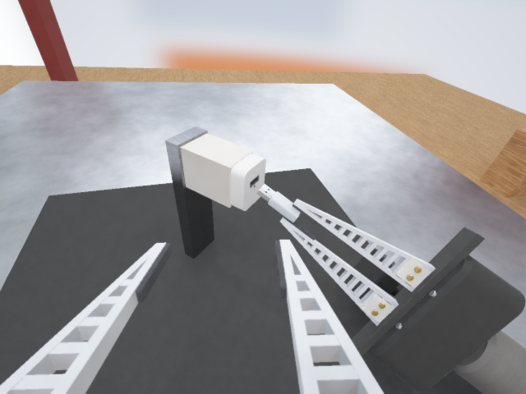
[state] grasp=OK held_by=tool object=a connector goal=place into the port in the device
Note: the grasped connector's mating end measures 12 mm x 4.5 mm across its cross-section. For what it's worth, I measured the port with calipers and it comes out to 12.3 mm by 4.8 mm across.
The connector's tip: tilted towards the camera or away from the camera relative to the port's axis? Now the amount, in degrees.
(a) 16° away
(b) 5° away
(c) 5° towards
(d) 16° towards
d
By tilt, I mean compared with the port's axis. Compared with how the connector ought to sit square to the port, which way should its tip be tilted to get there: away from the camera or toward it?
Away from the camera
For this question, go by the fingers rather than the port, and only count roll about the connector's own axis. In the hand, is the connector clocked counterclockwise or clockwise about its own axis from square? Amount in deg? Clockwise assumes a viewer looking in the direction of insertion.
Can't tell exactly from this view: probably between 7° clockwise and 25° counterclockwise. I'd look again from closer, or from another side.
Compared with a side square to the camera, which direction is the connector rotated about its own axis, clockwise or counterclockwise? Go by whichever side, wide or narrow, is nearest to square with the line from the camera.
counterclockwise
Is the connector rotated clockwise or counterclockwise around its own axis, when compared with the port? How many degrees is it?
Can't tell exactly from this view: somewhere between 37° clockwise and 5° clockwise. A closer look or another angle would help.
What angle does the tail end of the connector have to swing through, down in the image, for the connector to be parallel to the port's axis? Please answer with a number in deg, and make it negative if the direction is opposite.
-14
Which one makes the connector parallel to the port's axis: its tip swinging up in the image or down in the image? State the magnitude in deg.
down, 14°
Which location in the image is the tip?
[260, 188]
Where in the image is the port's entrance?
[254, 181]
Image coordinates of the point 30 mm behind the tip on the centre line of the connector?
[290, 210]
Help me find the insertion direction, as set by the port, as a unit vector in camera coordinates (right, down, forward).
[-0.85, -0.38, 0.36]
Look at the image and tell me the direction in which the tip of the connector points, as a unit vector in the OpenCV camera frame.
[-0.80, -0.60, 0.08]
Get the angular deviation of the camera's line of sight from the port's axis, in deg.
66°
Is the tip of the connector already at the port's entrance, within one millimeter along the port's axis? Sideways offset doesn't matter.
no
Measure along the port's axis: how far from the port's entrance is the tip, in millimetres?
8.1 mm
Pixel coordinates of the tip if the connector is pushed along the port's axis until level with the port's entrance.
[252, 184]
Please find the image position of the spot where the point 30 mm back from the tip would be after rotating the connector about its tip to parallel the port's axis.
[293, 202]
